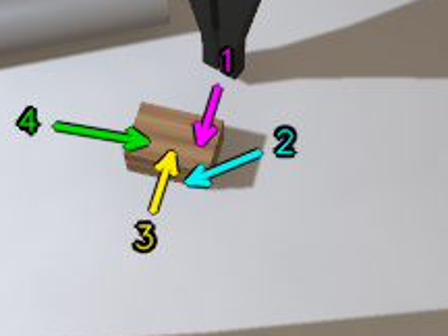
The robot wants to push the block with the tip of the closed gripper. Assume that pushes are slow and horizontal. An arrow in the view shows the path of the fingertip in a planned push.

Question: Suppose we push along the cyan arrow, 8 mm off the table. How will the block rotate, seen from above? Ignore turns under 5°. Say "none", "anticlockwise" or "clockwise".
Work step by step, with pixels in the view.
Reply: The push goes from [258, 153] to [189, 181].
In the view, it goes mostly left.
The center of mass is at [174, 145].
The push's line passes below the center of mass.
Pushing left, below the center of mass, turns it clockwise.
Answer: clockwise
